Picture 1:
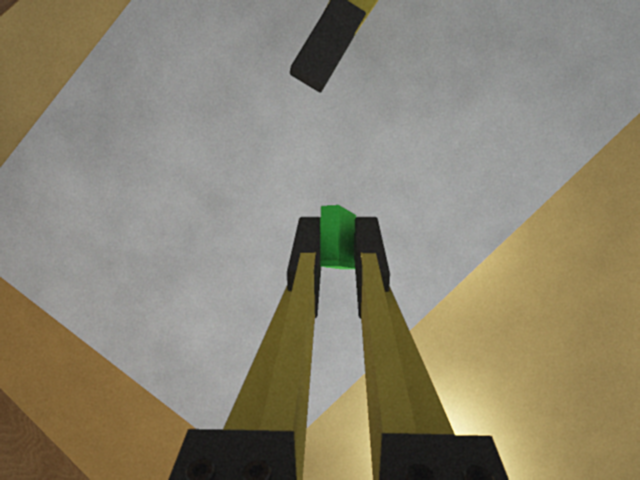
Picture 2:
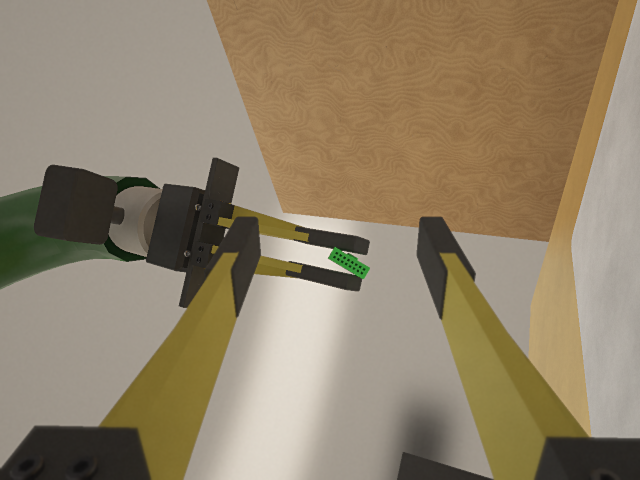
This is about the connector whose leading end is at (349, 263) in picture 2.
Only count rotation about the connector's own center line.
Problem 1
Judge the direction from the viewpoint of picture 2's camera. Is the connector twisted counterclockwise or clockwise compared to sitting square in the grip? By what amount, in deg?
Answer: Clockwise, 18.5 degrees

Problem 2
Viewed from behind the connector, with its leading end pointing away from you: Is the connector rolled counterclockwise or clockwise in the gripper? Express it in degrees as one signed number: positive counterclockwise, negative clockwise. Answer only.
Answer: 18.5
